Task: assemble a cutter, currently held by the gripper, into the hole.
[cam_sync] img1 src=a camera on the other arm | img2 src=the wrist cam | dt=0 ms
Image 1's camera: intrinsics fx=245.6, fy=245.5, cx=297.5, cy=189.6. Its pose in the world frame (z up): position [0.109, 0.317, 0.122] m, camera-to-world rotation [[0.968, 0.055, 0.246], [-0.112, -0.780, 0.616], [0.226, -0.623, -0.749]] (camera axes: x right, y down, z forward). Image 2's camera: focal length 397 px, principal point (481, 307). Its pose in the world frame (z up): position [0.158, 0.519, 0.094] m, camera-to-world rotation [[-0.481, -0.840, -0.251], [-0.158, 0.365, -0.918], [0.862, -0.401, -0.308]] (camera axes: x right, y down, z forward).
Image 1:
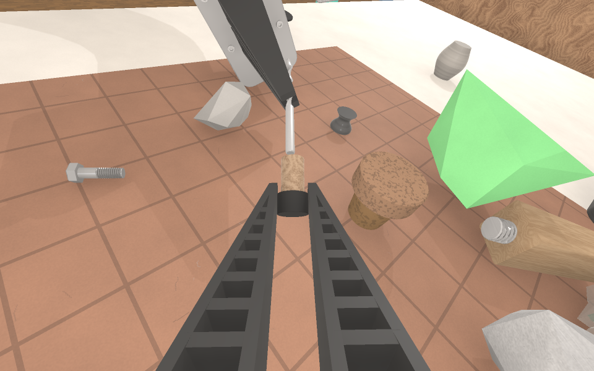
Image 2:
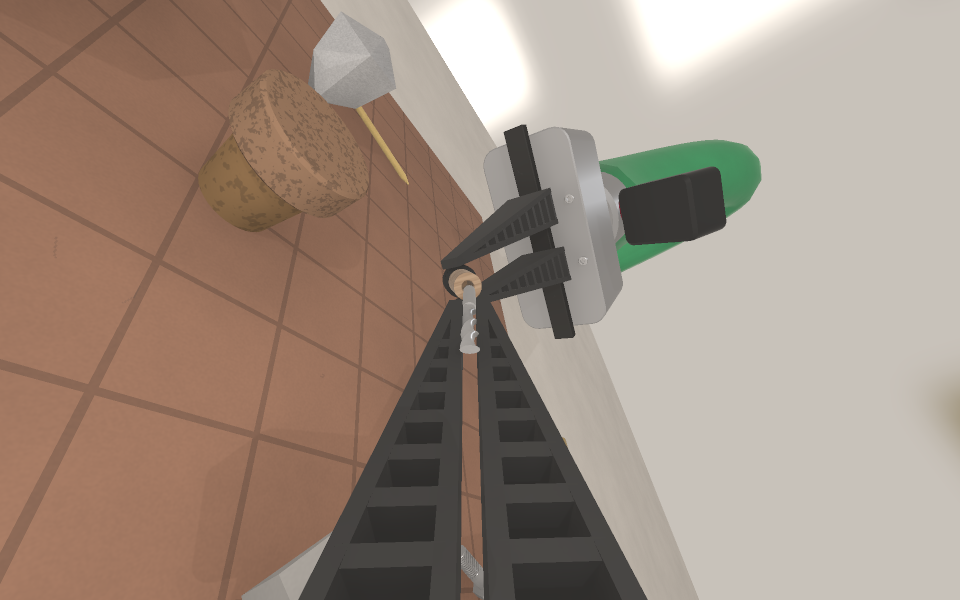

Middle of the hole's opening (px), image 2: (467, 286)
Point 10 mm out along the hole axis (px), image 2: (472, 290)
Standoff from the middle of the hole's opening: 3 mm
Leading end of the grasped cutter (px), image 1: (290, 153)

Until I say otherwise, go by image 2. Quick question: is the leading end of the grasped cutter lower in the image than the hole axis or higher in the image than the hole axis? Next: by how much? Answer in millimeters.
Lower, 1 mm

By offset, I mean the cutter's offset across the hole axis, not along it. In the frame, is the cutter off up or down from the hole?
down
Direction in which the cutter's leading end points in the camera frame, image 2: [-0.03, -0.23, 0.97]
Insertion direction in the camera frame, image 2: [-0.19, -0.17, 0.97]
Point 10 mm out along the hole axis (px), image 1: (292, 137)
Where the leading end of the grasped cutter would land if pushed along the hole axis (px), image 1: (290, 159)
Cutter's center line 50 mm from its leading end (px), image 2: (469, 336)

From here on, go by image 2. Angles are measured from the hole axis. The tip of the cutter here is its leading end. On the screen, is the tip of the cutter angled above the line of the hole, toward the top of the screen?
Yes
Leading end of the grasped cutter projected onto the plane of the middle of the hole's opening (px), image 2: (467, 289)

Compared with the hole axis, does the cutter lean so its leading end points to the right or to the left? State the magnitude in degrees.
Right, 9°

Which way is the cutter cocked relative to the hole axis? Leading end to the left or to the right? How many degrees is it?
Right, 9°
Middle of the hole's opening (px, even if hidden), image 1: (292, 158)
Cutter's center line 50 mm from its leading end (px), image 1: (289, 72)
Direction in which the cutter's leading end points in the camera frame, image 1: [0.03, 0.90, -0.43]
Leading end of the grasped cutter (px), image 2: (469, 290)
